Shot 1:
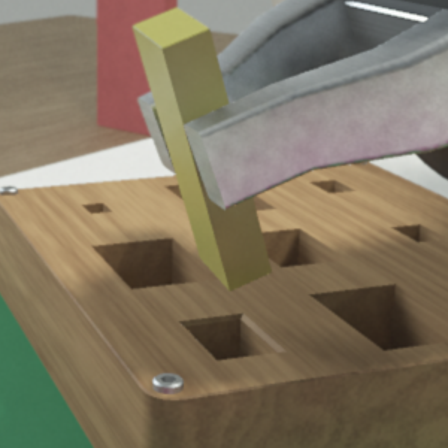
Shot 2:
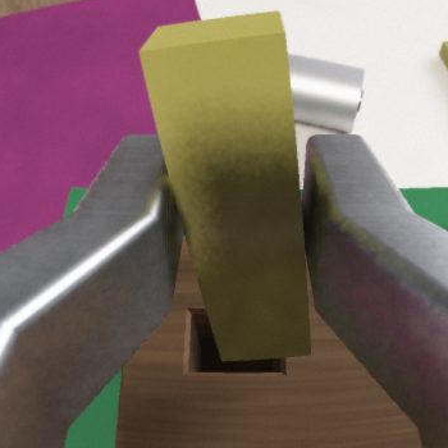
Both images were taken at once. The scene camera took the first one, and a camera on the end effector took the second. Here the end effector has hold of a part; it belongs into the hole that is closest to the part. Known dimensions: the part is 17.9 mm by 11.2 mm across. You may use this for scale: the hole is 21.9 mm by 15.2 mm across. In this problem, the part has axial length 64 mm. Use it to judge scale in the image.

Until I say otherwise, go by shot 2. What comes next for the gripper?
Tilt the part's rear end 9° right and 19° closer to the camera, pivoting on its bottom. Shift the part 6.9 mm left and 3.3 mm farther from the camera. Then guide it straight in.

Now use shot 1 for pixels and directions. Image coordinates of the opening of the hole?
(230, 335)

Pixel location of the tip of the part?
(235, 265)

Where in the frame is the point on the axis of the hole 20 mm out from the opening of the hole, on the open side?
(233, 257)

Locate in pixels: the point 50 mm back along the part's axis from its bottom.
(185, 83)

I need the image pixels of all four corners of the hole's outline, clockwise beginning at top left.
(184, 322), (241, 315), (279, 350), (219, 358)

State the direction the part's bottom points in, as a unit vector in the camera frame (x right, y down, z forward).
[0.28, 0.83, 0.49]

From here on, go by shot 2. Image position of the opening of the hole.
(234, 341)

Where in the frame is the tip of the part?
(266, 337)

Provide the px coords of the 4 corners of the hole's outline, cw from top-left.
(190, 312), (279, 312), (281, 371), (187, 370)

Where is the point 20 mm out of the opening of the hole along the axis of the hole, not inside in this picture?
(233, 314)

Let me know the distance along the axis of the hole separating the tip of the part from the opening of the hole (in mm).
15.1 mm

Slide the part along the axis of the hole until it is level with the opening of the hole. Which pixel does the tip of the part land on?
(263, 355)

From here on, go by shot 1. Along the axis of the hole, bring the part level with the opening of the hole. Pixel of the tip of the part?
(233, 323)

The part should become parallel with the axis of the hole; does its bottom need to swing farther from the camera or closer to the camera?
closer

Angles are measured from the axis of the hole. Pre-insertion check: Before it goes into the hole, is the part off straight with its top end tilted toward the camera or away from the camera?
Its top end is tilted 15° toward the camera.
